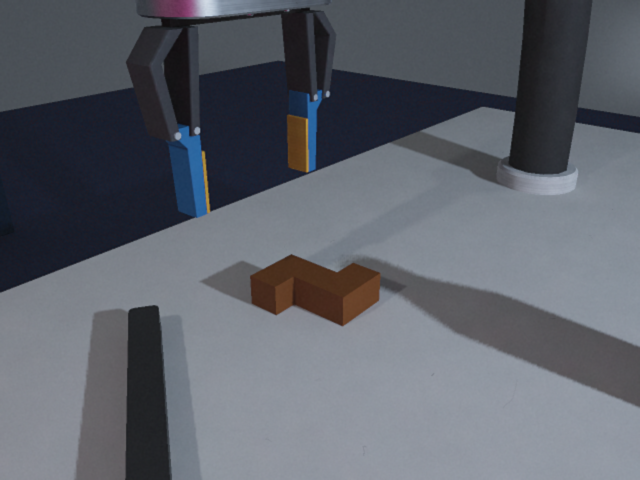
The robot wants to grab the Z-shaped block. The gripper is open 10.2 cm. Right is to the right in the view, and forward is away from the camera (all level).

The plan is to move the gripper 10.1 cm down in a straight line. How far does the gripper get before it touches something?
About 9.1 cm
